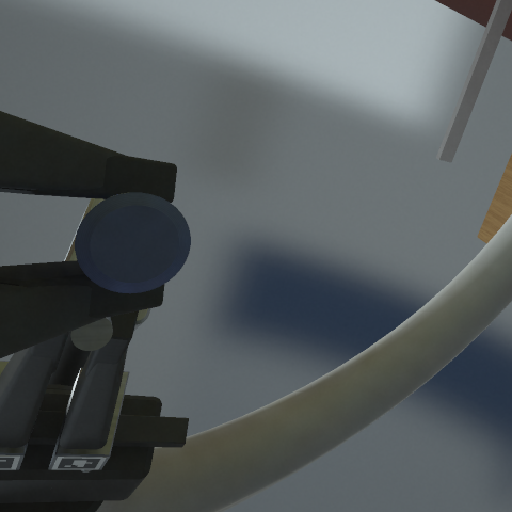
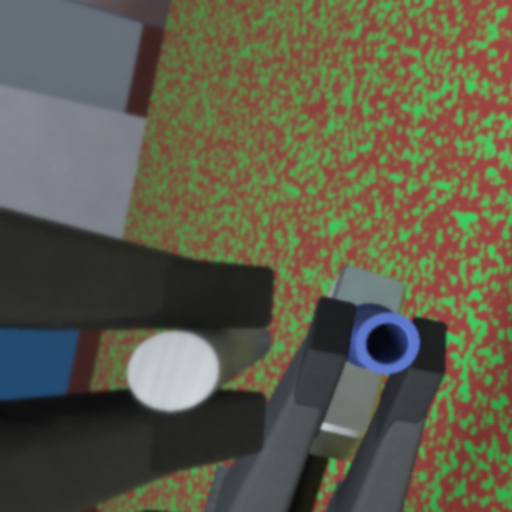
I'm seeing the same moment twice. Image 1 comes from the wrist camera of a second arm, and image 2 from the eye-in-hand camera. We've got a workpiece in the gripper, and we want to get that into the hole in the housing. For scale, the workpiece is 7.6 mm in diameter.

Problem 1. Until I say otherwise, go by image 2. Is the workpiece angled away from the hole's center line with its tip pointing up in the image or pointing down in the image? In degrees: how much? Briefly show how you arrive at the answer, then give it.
Tip at (246, 341)
50 mm back along its center line: (193, 362)
If it were straight, that would be at (235, 365)
The difference has a component of 4.1 px up in the image
At about 9.07 px/mm, that's 4.1 / 9.07 = 0.5 mm
Its tail end leans asin(0.5 / 50) = 1° that way, so its tip points down in the image
So: Down, 1 degree

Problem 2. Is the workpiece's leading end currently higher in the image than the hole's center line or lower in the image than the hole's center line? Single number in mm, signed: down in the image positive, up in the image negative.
-1.5
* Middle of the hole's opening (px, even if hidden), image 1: (127, 227)
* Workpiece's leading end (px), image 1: (92, 332)
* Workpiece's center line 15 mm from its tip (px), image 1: (92, 323)
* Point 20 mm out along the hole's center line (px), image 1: (124, 222)
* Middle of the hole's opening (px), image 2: (387, 343)
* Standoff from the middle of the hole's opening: 10.3 mm
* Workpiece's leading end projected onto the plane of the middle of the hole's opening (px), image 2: (248, 338)
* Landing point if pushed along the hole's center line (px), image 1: (91, 345)

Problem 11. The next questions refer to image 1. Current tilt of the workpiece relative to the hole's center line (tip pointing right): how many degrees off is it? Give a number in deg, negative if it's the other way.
1

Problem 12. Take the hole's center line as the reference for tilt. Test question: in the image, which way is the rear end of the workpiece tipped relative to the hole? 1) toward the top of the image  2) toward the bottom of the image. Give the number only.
2

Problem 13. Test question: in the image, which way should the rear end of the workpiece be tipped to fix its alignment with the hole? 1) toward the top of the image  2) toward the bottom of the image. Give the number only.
1

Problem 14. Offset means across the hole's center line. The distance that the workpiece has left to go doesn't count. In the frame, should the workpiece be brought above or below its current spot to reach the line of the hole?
Above

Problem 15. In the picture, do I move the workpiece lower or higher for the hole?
Move it higher in the picture.
